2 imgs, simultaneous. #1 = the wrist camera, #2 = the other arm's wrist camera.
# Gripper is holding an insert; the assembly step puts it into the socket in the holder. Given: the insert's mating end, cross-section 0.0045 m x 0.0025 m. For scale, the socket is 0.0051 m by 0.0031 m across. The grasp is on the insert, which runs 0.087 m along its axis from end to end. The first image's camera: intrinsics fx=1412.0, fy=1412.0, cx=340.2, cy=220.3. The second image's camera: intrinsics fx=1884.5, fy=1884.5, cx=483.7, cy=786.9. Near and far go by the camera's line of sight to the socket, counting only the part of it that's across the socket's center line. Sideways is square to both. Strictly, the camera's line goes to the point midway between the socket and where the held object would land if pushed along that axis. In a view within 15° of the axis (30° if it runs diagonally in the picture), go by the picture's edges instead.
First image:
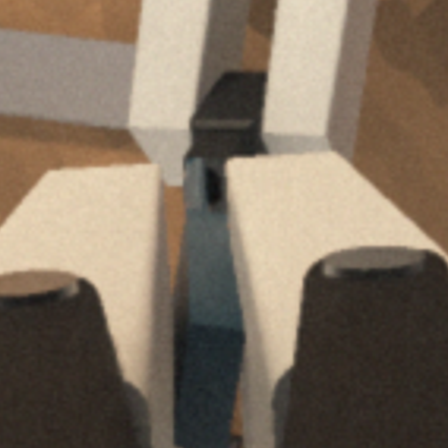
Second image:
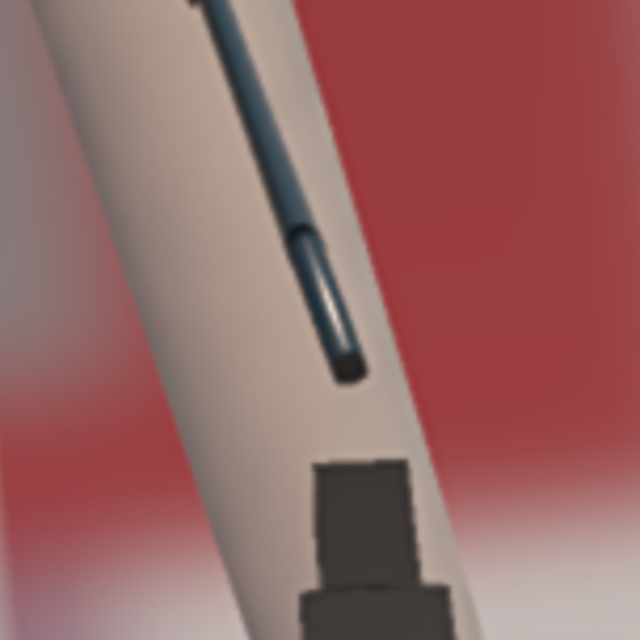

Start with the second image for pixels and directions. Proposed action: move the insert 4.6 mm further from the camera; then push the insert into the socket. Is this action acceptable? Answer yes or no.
No. Swing the insert's back end 13° to the right and 12° further from the camera, pivoting on its leading end. Turn it 13° anticlockwise, as seen from its back end. Then make that move, and slide it straight in.
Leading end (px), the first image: (194, 174)
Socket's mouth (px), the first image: (208, 187)
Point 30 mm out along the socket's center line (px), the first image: (151, 284)
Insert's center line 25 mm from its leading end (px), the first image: (196, 211)
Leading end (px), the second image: (349, 369)
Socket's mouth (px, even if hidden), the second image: (360, 500)
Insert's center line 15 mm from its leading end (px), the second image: (280, 181)
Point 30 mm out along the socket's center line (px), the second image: (329, 174)
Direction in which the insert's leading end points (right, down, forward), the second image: [0.33, 0.90, -0.27]
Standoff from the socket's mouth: 7.2 mm
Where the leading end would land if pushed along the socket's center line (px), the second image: (357, 456)
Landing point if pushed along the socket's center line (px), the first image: (206, 154)
